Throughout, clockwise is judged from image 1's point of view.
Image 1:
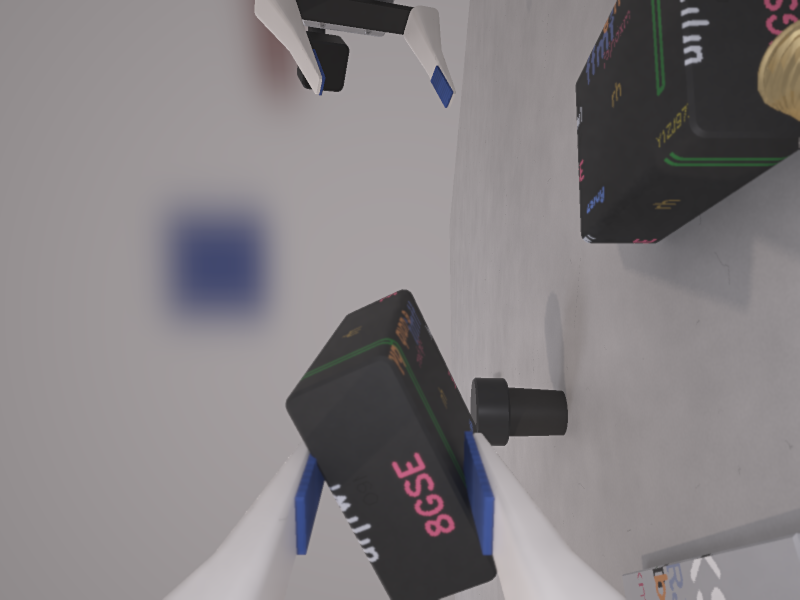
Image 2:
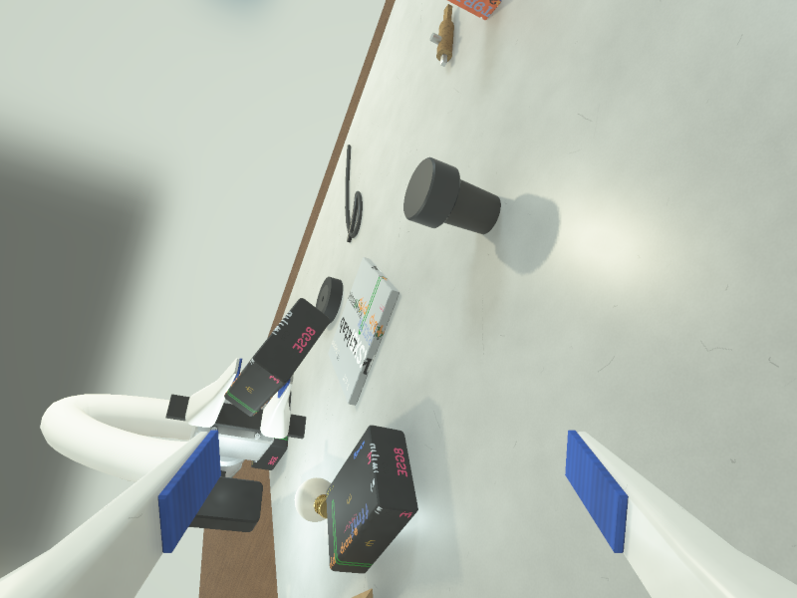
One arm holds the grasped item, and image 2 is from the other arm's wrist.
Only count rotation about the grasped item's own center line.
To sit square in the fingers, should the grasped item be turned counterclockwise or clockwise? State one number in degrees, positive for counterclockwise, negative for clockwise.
-26
